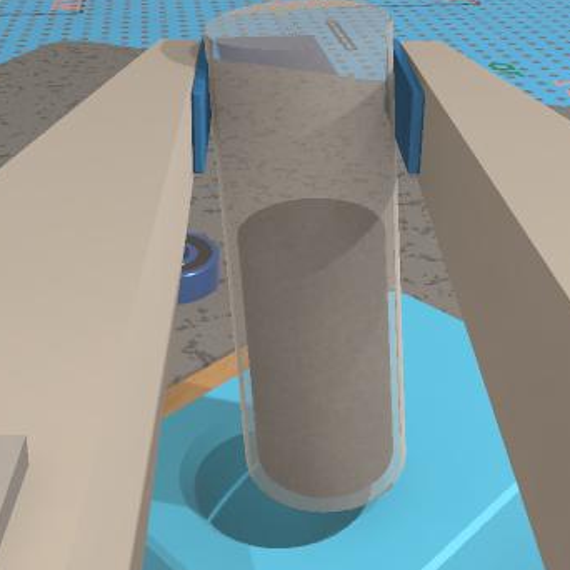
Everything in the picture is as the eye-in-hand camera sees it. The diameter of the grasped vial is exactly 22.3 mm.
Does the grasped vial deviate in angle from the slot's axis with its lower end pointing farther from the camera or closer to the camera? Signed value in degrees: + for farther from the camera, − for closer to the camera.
0
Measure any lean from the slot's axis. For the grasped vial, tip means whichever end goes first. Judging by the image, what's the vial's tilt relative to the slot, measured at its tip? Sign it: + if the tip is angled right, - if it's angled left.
5°
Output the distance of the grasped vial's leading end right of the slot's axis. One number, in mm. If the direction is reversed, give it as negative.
7
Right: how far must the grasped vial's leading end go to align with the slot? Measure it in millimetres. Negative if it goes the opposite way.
-7
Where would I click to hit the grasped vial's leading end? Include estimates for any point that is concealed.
[325, 457]
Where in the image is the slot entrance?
[275, 472]
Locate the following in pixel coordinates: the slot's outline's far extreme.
[278, 418]
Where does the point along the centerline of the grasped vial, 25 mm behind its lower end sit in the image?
[315, 303]
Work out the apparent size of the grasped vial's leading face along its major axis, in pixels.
143
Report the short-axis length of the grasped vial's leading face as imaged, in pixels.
100
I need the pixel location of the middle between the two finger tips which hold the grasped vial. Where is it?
[299, 72]
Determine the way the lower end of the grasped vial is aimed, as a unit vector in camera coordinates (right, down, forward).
[0.08, 0.94, 0.32]
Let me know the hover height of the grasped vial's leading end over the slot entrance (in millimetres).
3
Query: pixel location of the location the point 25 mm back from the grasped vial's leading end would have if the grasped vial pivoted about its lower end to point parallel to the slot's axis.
[331, 302]
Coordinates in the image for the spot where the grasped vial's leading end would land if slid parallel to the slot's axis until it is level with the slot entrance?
[325, 472]
